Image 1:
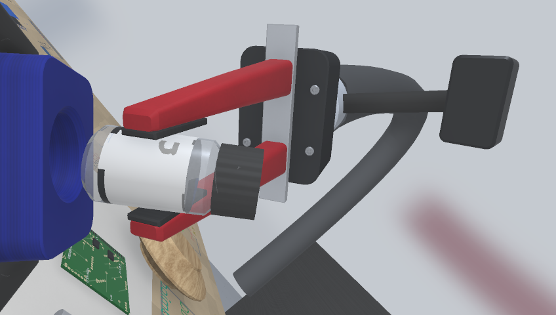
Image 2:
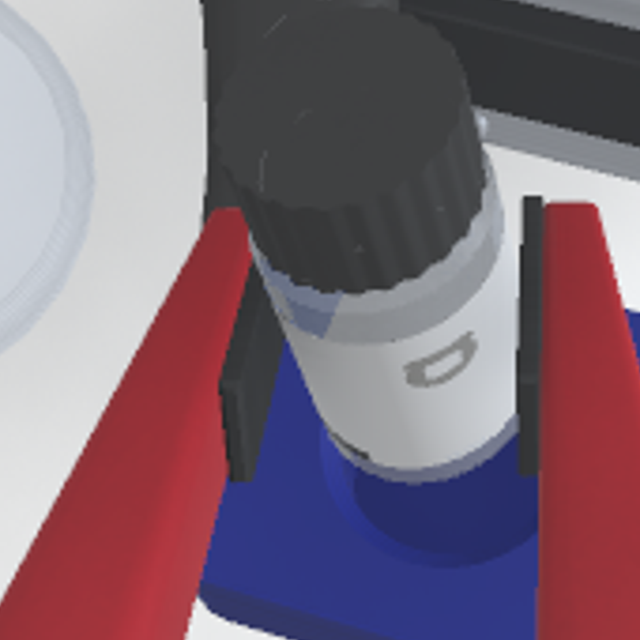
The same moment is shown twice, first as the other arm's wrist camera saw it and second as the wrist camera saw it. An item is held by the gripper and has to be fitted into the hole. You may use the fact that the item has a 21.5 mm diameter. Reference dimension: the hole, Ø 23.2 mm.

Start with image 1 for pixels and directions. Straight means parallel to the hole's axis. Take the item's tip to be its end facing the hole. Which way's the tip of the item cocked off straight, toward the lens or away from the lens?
Away
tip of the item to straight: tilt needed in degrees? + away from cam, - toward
-7.5°
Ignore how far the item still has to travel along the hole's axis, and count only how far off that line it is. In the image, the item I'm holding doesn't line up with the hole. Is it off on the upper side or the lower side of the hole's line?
lower
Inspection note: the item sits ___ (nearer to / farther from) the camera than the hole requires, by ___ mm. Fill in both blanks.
Nearer to, 1.2 mm
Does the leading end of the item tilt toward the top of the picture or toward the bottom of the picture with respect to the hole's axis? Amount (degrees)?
Up, 8.2 degrees
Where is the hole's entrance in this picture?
(70, 154)
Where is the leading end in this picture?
(97, 162)
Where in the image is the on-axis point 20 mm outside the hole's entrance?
(147, 154)
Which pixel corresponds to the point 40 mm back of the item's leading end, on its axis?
(240, 181)
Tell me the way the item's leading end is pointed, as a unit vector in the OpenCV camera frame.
[-0.99, -0.14, -0.07]
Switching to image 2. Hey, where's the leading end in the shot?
(431, 387)
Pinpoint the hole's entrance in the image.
(452, 428)
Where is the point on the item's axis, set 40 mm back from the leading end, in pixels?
(352, 142)
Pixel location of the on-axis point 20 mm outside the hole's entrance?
(439, 357)
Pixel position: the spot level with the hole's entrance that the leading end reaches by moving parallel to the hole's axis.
(437, 411)
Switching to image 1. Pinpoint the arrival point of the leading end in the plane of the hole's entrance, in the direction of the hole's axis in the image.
(69, 162)
